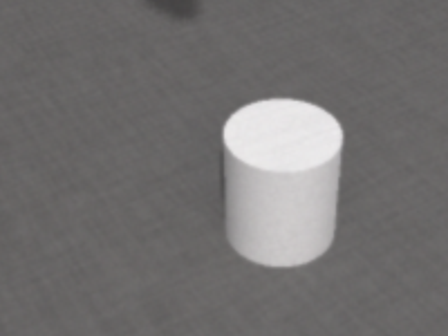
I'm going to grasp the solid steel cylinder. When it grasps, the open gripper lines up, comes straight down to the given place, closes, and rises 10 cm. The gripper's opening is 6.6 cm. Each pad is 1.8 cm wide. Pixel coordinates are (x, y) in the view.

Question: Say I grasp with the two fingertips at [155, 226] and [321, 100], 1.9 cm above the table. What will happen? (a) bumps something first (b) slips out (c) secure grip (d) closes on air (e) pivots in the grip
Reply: c
